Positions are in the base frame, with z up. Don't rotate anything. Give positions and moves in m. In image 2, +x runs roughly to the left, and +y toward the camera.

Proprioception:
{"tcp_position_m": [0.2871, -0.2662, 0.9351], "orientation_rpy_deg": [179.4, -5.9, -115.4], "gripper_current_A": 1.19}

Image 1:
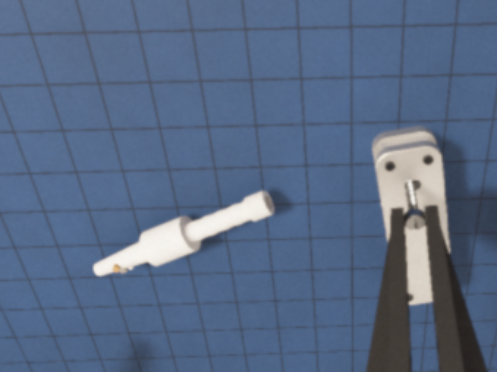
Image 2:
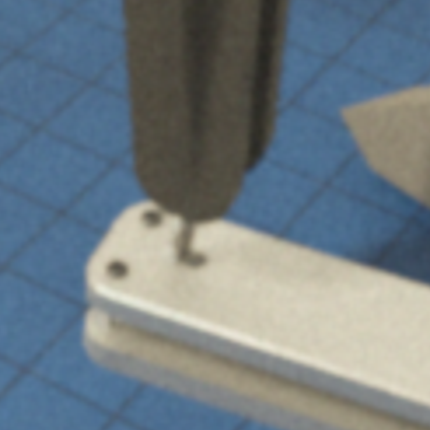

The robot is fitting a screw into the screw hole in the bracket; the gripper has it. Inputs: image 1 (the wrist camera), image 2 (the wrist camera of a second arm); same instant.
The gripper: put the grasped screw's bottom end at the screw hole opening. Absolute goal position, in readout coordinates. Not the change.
[0.2842, -0.2678, 0.9333]
